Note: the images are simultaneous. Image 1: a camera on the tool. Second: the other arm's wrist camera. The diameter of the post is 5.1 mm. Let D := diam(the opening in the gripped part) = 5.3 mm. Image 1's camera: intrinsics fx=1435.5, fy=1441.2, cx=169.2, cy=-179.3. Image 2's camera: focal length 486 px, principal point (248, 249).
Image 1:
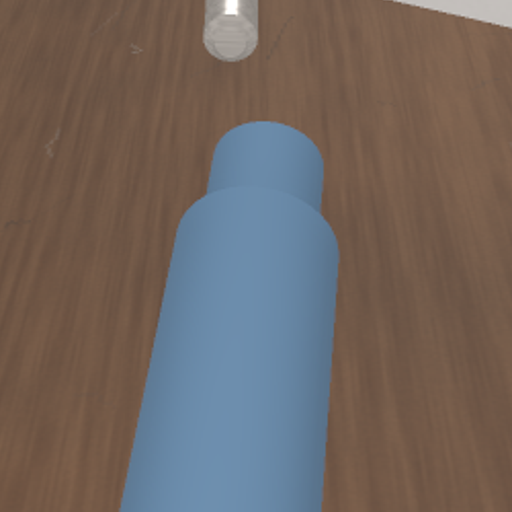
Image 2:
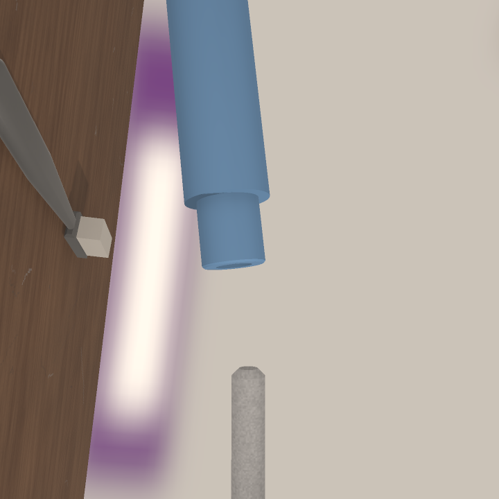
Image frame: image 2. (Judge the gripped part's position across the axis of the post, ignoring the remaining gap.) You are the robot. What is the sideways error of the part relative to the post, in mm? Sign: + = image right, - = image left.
-2.2 mm
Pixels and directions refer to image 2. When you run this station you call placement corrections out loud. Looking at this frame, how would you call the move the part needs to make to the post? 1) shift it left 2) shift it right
2
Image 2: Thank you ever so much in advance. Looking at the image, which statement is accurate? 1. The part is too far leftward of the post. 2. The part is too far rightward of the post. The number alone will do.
1
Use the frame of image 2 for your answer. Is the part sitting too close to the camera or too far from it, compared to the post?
Too close
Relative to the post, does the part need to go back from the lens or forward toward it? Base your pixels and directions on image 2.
Back from the lens, 3.4 mm.
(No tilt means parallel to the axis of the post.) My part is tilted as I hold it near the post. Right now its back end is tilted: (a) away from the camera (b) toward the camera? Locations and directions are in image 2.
a
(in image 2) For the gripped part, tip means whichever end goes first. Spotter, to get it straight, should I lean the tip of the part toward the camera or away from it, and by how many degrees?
Away from the camera, 6°
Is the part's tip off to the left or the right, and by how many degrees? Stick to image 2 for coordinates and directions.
The right, 6°
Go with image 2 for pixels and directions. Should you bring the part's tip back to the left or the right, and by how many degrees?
The left, 6°
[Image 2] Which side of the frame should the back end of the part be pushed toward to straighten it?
Right
